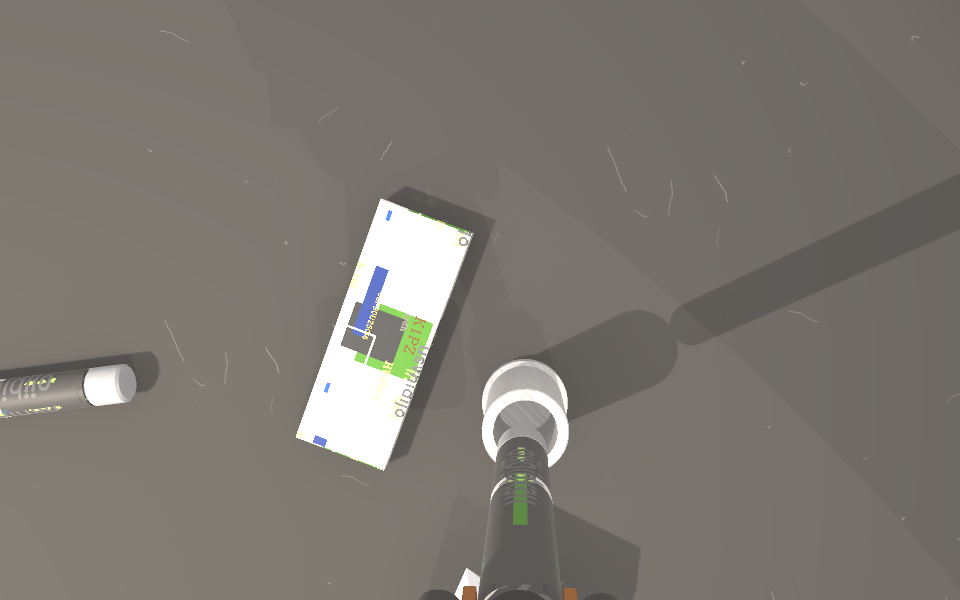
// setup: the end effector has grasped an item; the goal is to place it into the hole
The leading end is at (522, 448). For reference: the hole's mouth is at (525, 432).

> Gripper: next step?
It's lined up and straight, so slide it straight in.
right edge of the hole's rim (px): (557, 432)
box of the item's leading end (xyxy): [500, 427, 543, 469]
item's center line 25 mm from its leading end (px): (521, 474)
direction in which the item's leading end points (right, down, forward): [0.05, -0.09, 0.99]
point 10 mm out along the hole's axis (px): (525, 440)
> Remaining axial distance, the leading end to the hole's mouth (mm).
Unclear when looking along the axis: about 12 to 38 mm. A look from the side would settle it.
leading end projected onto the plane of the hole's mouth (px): (522, 431)
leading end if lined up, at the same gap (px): (525, 448)
